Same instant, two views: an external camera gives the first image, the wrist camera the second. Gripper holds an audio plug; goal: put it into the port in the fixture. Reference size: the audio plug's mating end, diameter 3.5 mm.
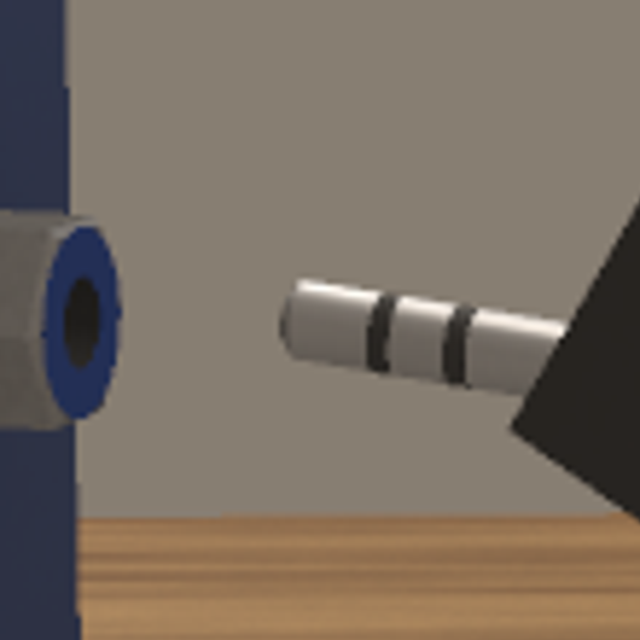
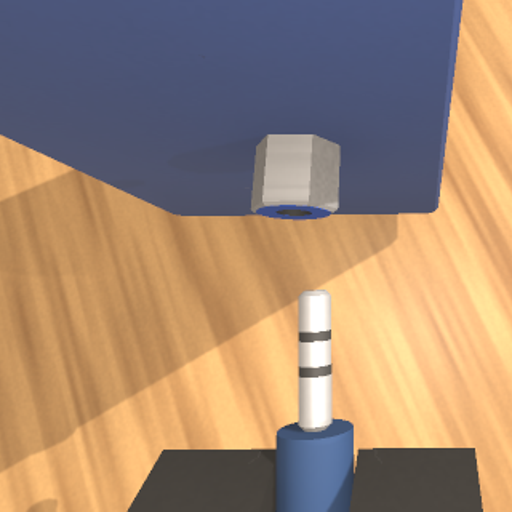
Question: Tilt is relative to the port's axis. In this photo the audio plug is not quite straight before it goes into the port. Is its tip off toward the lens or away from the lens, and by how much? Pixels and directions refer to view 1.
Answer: Toward the lens, 3°
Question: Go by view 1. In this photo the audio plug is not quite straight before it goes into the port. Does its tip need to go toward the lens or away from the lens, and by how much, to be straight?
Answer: Away from the lens, 3°
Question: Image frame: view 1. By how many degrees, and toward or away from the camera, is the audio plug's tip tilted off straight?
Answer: 3 degrees, toward the camera.
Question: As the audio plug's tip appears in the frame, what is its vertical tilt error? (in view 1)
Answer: Tip tilted up
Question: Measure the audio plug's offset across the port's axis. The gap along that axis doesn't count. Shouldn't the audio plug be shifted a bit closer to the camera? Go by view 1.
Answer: Yes
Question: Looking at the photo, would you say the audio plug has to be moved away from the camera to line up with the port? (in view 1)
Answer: No
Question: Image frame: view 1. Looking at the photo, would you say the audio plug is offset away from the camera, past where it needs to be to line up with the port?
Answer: Yes
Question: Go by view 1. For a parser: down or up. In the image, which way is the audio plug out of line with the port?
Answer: up
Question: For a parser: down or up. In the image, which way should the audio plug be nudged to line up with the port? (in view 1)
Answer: down
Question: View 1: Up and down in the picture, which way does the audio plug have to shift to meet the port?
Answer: Down
